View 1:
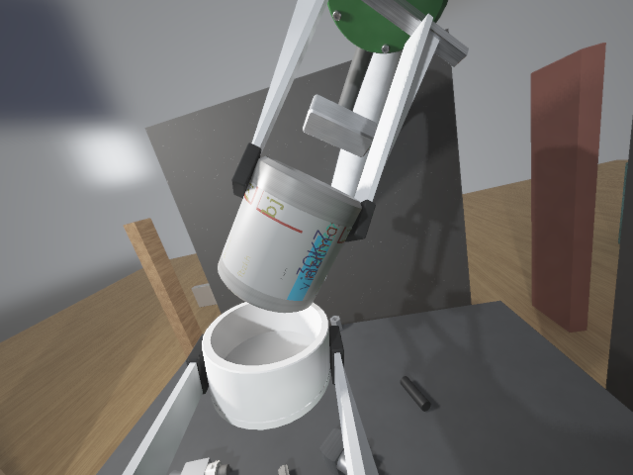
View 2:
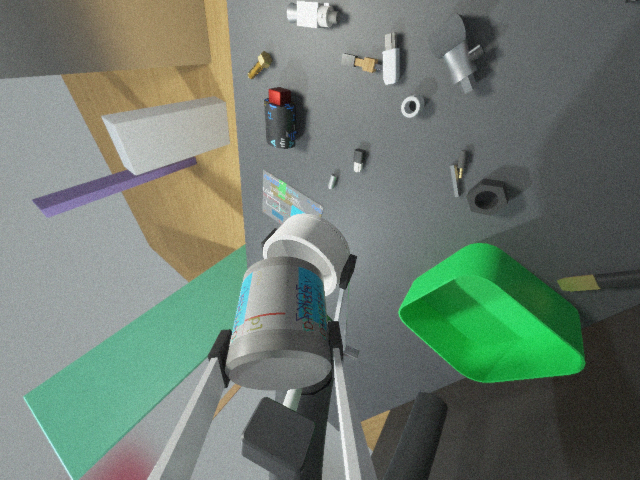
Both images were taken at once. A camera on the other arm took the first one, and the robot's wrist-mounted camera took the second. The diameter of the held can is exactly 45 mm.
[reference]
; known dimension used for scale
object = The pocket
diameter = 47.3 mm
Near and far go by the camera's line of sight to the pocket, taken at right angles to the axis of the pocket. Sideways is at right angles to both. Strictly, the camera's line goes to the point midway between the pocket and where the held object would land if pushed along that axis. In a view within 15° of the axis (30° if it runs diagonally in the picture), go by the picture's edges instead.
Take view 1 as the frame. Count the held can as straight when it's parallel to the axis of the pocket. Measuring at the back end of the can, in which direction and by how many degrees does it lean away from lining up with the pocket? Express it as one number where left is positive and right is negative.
-26°
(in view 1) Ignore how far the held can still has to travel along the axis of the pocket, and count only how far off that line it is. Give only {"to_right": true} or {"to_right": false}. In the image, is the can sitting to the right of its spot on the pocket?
{"to_right": true}
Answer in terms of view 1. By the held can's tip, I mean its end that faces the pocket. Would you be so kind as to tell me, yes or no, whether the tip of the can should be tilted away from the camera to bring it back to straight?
No
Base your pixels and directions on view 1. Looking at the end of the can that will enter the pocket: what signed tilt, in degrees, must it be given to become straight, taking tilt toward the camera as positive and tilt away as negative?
8°
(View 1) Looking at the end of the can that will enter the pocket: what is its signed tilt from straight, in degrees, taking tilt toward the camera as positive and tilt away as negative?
-8°
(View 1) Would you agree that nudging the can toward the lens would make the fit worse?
No
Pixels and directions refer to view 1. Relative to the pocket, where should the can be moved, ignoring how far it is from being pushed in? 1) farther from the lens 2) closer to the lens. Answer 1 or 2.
2
